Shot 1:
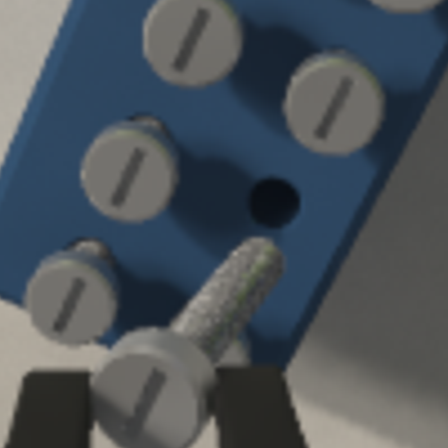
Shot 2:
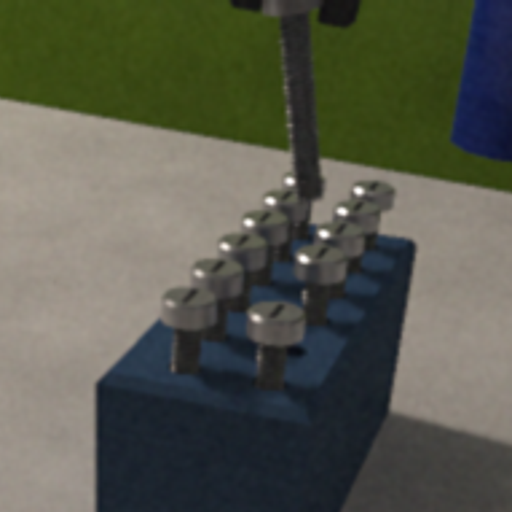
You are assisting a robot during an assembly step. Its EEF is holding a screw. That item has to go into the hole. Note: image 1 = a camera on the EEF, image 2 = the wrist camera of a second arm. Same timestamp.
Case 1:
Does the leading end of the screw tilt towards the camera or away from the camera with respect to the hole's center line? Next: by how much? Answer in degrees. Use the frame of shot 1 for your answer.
Towards, 3 deg

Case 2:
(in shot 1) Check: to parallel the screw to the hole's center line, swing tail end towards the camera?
Yes

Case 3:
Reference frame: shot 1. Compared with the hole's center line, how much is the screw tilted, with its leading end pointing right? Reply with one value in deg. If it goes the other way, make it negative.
+11

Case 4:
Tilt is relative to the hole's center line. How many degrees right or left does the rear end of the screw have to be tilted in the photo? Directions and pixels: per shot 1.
11° right.

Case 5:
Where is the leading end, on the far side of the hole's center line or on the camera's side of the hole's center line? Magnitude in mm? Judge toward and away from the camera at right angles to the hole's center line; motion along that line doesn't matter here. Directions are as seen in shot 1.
Camera's side, 3.4 mm

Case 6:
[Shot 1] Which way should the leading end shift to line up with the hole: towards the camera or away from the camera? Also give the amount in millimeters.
Away, 3.4 mm

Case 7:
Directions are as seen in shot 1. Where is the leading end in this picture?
[260, 261]

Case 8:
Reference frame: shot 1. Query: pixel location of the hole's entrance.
[274, 204]

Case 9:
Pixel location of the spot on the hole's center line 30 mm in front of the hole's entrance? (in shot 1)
[256, 286]

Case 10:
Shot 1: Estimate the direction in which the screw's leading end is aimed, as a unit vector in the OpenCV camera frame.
[0.31, -0.40, 0.86]

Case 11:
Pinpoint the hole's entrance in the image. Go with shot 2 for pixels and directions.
[292, 349]

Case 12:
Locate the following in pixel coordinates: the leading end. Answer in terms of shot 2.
[308, 197]

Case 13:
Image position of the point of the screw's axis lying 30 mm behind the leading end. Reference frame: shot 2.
[295, 34]

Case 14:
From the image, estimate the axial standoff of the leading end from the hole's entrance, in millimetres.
31.0 mm

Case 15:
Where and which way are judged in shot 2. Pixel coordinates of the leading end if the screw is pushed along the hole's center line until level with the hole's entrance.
[292, 343]

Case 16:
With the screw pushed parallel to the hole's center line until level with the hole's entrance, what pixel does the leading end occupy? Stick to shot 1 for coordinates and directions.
[277, 179]
